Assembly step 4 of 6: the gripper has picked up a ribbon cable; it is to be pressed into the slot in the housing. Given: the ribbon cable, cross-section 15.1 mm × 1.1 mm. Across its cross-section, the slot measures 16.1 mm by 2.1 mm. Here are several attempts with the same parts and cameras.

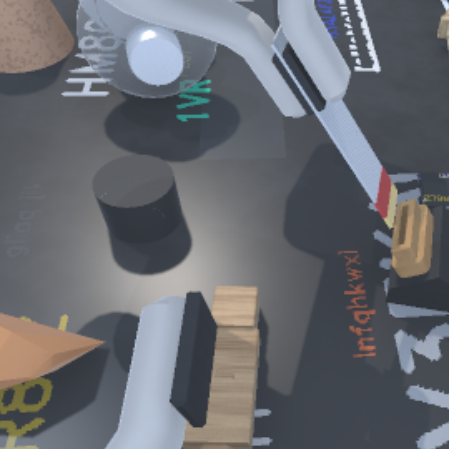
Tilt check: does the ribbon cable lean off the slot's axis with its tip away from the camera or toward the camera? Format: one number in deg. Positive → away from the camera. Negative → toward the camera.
0
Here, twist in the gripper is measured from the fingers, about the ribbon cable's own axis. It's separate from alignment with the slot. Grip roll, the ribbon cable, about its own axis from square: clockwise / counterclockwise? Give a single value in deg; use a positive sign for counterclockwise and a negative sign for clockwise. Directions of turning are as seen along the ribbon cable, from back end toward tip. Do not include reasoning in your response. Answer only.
0
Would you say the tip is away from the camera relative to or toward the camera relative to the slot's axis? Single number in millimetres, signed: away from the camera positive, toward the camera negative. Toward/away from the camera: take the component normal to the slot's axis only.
0
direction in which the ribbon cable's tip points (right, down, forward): [0.48, 0.60, 0.63]

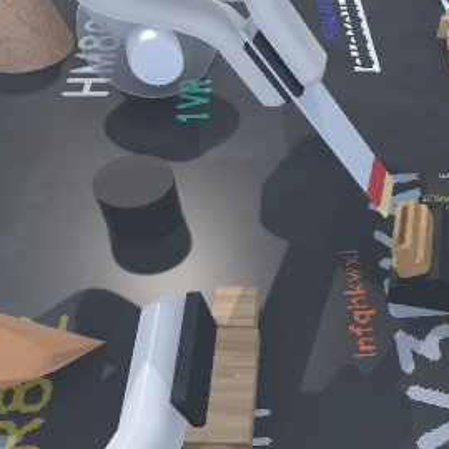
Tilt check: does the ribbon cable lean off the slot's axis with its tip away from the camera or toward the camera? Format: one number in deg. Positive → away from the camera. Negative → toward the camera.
-4
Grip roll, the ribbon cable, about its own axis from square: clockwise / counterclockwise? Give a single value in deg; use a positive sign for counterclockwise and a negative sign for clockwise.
0
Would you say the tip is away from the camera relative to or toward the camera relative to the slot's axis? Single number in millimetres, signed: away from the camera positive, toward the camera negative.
-2
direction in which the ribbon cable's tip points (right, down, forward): [0.56, 0.60, 0.57]

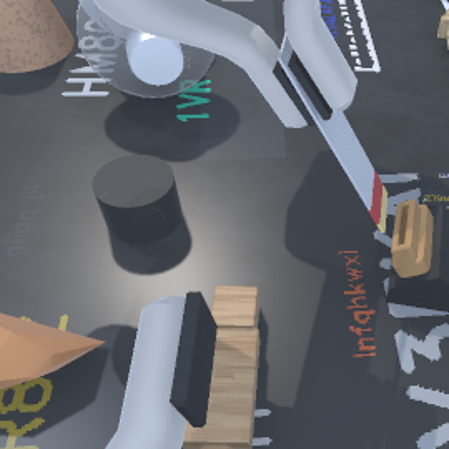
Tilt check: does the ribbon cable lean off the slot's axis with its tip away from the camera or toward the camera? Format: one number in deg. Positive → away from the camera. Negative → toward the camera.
7
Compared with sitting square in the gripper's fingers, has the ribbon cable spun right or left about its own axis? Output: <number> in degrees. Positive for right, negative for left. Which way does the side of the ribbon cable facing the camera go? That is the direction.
1
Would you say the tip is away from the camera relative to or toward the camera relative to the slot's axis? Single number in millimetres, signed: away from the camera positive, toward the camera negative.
2
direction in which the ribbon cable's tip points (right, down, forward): [0.42, 0.55, 0.72]

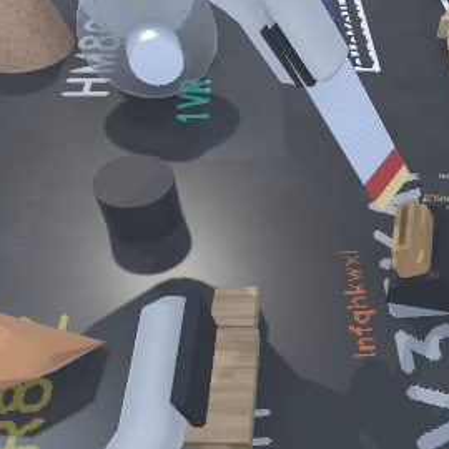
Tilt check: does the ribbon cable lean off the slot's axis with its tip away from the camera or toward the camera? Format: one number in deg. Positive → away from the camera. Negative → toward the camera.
-3
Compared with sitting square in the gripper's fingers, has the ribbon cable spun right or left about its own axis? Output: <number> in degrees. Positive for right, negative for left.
0
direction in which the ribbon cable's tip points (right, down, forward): [0.47, 0.65, 0.60]

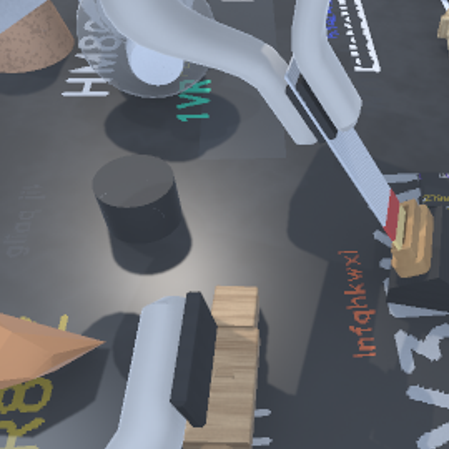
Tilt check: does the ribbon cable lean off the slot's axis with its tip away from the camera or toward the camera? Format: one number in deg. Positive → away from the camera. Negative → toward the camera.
0
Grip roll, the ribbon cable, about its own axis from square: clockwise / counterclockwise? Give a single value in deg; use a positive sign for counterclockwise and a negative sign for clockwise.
0
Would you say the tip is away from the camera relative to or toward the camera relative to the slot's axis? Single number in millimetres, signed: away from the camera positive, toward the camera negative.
-3
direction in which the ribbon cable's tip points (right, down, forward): [0.48, 0.60, 0.64]

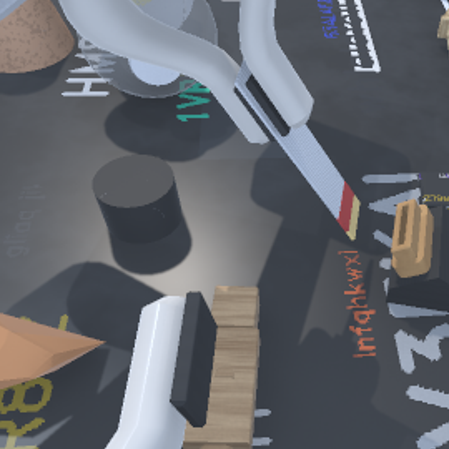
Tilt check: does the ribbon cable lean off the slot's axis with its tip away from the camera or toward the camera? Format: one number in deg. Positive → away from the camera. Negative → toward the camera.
4
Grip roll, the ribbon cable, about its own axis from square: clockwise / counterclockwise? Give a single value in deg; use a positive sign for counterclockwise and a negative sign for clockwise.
0
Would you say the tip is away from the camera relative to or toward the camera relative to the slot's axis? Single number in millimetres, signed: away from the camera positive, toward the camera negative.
10
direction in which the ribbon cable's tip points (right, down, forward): [0.46, 0.56, 0.69]

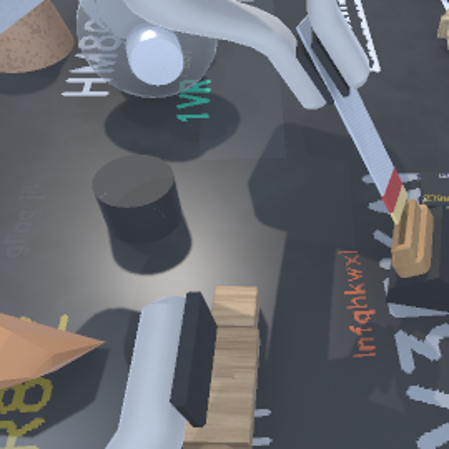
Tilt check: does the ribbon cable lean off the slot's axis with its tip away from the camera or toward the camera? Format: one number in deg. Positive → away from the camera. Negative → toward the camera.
-9
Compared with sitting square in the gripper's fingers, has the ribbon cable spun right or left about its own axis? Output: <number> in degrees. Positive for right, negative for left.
-10
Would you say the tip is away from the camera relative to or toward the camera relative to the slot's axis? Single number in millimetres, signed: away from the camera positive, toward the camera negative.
4
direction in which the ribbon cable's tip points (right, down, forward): [0.44, 0.73, 0.52]

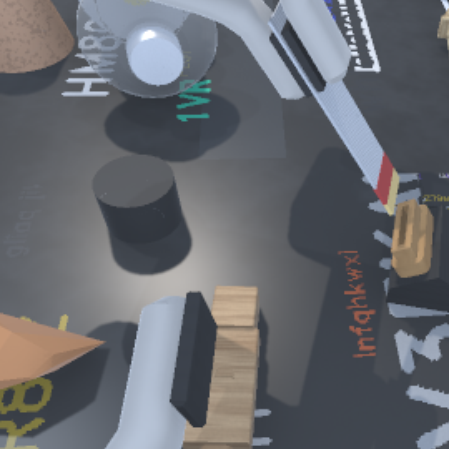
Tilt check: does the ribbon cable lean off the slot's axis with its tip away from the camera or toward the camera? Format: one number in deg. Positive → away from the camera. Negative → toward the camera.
0
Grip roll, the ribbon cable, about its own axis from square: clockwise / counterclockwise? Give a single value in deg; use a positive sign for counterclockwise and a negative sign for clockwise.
-2
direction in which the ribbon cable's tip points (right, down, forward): [0.48, 0.60, 0.63]
